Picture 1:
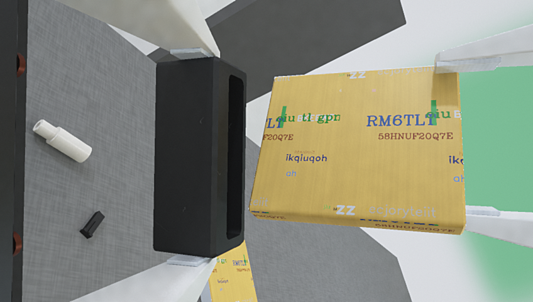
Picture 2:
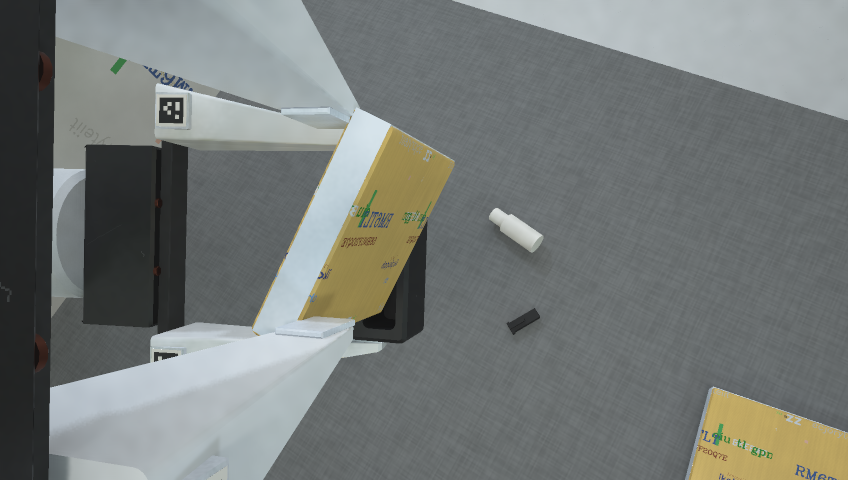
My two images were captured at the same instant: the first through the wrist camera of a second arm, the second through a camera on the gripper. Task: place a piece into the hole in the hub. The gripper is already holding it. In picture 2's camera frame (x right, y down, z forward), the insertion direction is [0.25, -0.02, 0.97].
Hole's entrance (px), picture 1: (235, 156)
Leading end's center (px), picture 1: (266, 144)
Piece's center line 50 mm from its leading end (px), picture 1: (366, 144)
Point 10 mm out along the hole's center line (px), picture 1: (254, 157)
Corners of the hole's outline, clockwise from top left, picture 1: (228, 73), (243, 80), (241, 234), (226, 240)
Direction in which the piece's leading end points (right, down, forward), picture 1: [-0.93, -0.01, 0.37]
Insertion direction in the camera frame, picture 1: [-0.93, -0.01, 0.37]
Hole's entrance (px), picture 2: (381, 245)
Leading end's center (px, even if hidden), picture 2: (404, 232)
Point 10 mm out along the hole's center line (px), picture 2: (374, 246)
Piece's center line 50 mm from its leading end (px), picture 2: (364, 232)
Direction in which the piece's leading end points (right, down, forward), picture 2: [0.25, -0.02, 0.97]
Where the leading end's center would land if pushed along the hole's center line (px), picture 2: (411, 232)
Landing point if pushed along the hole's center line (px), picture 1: (247, 144)
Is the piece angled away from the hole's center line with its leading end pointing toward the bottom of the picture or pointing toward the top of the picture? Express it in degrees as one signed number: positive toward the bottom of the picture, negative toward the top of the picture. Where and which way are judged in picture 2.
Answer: 0
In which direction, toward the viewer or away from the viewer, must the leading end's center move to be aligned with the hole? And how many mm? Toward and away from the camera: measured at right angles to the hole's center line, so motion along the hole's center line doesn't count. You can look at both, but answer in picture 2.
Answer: Away, 15 mm
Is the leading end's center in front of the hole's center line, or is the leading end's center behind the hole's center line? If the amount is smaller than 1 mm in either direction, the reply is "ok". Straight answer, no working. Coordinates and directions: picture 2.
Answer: In front
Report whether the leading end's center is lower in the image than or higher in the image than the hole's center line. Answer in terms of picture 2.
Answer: Higher
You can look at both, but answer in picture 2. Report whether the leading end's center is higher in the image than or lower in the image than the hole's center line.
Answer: Higher
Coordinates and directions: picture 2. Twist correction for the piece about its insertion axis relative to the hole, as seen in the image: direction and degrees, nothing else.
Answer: counterclockwise 25°
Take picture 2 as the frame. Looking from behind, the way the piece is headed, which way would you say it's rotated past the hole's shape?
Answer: Clockwise.
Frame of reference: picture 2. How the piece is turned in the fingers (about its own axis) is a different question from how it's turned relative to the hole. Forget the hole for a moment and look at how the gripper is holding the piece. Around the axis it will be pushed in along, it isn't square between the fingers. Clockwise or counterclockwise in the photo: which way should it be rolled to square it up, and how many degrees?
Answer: counterclockwise, 25 degrees
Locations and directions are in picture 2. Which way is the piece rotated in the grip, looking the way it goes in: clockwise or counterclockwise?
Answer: clockwise
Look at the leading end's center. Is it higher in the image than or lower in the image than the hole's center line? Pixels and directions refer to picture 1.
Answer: Higher
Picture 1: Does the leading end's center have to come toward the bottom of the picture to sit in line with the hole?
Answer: Yes
